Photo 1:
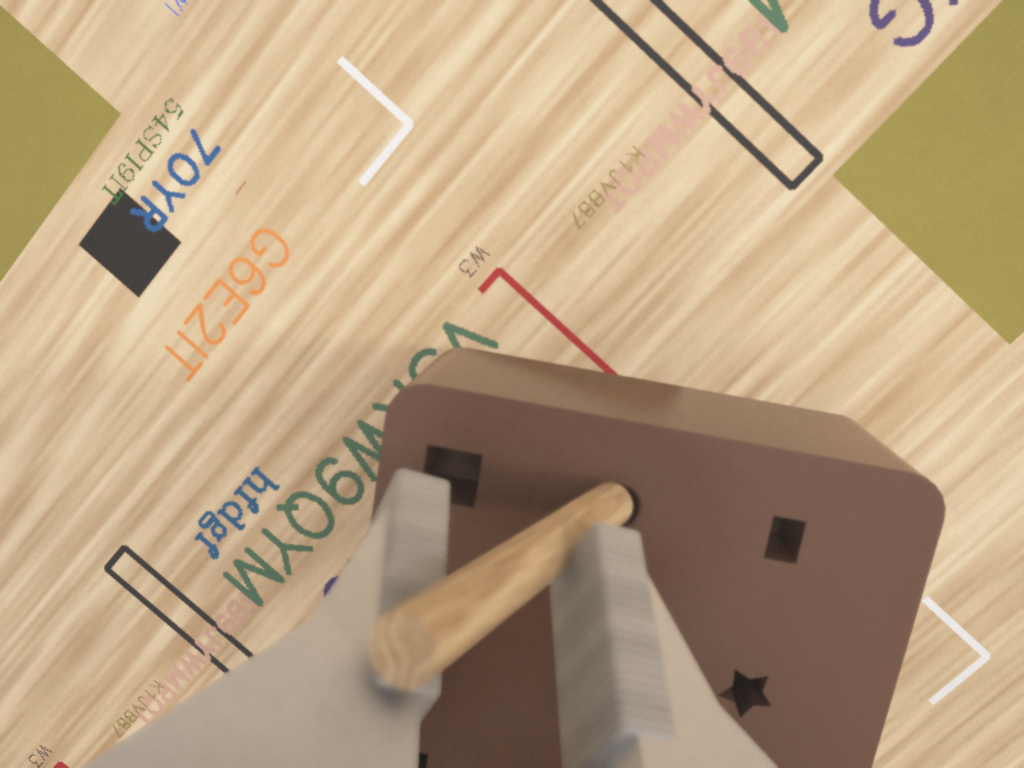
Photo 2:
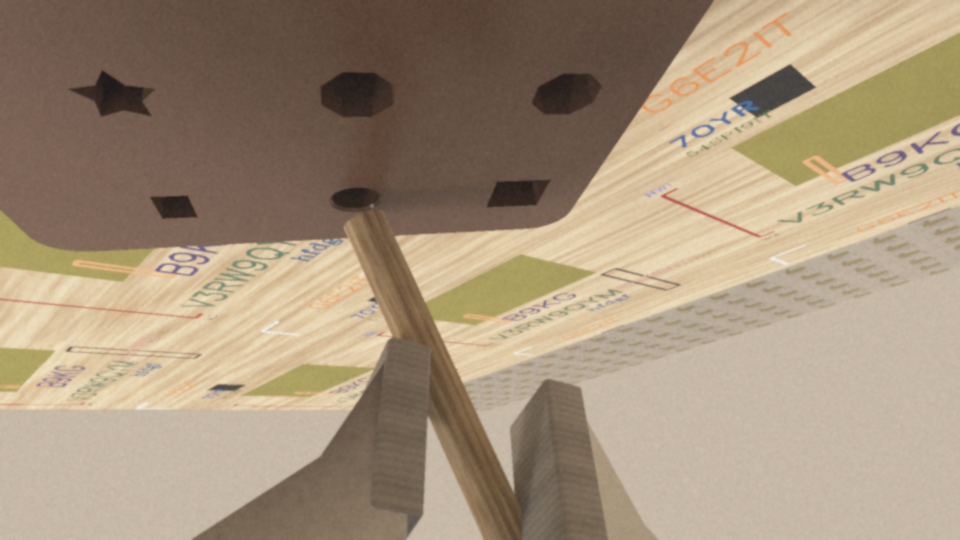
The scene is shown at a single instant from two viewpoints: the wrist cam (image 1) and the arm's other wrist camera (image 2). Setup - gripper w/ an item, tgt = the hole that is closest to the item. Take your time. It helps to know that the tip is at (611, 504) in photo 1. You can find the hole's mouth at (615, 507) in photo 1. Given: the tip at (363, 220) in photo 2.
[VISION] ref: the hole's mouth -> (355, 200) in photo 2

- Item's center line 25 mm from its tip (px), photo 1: (558, 540)
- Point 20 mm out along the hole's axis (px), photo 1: (618, 555)
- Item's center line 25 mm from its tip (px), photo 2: (424, 353)
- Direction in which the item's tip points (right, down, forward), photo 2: [-0.43, -0.88, 0.20]
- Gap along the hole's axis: 0.30 cm
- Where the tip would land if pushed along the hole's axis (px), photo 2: (362, 204)
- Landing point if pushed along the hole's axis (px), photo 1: (610, 498)

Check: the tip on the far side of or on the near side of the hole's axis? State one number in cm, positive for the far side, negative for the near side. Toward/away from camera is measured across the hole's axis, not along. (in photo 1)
-0.18

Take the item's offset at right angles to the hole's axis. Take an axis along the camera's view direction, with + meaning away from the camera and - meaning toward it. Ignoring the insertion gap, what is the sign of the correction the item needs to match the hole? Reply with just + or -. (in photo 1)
+

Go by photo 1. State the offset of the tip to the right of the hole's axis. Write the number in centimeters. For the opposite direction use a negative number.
-0.07

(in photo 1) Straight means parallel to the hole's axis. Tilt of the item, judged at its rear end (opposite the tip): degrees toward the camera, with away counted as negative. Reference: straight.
8°

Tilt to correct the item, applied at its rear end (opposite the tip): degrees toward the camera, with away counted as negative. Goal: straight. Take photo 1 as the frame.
-8°

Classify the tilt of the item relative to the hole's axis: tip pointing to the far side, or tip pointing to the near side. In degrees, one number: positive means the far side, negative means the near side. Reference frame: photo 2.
-5

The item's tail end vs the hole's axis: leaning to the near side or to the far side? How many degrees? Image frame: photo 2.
5° to the far side

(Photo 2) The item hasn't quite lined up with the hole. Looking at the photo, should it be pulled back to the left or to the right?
It should be pulled back to the left.

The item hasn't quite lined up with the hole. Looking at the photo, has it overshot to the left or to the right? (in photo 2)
It has overshot to the right.
